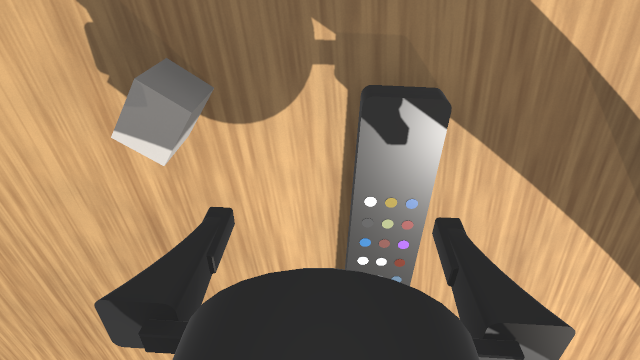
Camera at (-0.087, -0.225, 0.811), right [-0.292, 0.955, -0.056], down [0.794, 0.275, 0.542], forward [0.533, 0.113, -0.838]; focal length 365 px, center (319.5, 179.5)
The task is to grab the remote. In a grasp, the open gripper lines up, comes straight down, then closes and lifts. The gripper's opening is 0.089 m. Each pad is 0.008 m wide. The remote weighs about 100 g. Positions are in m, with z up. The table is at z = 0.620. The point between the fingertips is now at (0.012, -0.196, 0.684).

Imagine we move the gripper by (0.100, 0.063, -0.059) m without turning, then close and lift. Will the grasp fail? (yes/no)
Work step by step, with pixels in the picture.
Open fingertips: (314, 288) and (434, 294)
Their height above the table: 0.006 m
Way in: clear.
The fingers overlap it by 0.012 m from their tips.
Width at the pads: 0.043 m
Once gripped, the pads press on it head-on.
Weight: about 100 g
Center of mass: (385, 219), 0.071 m horizontally from the middle of where it's gripped
The pads can hold that.
Answer: no

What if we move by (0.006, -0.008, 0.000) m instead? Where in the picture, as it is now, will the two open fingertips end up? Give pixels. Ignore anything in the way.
(215, 220) and (411, 230)

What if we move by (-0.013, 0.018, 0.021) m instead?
(271, 238) and (503, 249)

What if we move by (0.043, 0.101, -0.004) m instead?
(402, 318) and (566, 327)

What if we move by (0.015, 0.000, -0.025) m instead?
(241, 207) and (410, 215)

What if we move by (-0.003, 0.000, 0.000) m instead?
(235, 210) and (437, 220)

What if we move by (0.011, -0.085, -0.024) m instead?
(73, 158) and (251, 165)
